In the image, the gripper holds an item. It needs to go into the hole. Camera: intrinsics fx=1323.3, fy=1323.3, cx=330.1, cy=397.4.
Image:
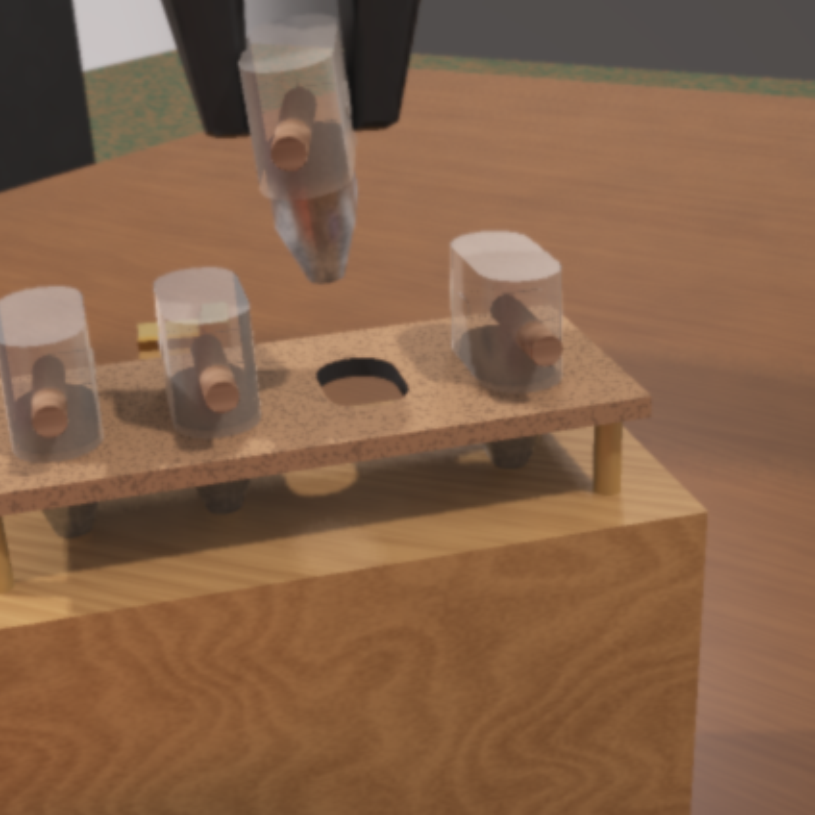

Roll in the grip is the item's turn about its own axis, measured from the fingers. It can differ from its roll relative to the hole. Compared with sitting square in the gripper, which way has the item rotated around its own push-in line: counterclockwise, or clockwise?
It has rotated clockwise, by 15 degrees.

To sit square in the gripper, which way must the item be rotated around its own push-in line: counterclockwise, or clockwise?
It must be rotated counterclockwise, by 15 degrees.

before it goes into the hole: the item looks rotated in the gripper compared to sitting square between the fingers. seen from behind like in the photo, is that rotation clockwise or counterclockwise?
clockwise

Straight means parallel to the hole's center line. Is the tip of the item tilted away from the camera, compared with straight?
Yes

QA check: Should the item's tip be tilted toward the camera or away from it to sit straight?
The tip should be tilted 7° toward the camera.

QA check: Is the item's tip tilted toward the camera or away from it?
The tip is tilted 7° away from the camera.

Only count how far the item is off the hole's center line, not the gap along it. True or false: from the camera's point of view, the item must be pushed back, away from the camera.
True

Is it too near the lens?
Yes

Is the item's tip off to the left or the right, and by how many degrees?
The right, 5°

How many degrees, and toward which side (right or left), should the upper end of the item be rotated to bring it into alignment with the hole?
5° to the right

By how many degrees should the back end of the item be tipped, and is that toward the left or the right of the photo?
5°, toward the right.

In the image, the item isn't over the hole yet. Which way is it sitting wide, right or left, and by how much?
Left, 4.8 mm

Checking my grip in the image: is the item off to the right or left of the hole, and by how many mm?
Left, 4.8 mm

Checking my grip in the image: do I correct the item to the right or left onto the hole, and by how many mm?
Right, 4.8 mm

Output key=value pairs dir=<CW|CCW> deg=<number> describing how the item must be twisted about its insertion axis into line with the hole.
dir=CCW deg=15

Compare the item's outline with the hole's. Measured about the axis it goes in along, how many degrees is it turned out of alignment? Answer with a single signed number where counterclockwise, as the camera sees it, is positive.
-15 degrees

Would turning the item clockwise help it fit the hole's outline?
No.
